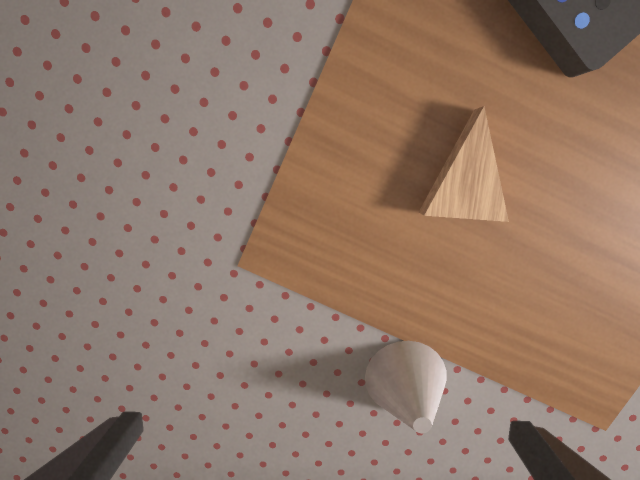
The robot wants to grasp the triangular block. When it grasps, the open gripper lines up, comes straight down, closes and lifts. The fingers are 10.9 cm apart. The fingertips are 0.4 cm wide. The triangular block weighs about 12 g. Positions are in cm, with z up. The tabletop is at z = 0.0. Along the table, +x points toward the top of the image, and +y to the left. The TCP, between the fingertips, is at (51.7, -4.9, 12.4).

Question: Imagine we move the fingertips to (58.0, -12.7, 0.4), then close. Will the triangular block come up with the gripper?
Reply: Yes

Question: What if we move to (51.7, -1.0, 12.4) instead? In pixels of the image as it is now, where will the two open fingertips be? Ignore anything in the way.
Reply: (15, 420) and (375, 428)

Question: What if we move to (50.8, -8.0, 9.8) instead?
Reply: (261, 396) and (555, 403)
